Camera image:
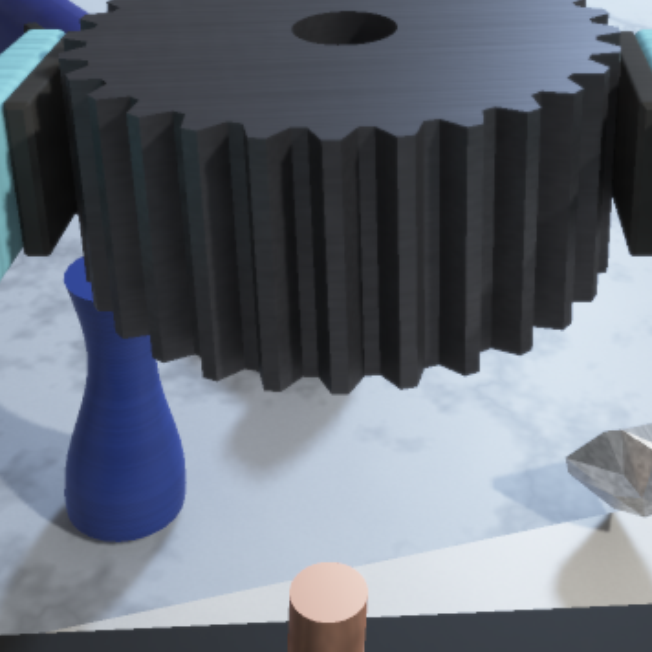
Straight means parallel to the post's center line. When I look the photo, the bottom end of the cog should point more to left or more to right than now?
left
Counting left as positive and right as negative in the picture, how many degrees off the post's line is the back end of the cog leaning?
4°
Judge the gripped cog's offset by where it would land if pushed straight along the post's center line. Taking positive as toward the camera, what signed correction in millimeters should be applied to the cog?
+1.4 mm
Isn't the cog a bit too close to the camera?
No
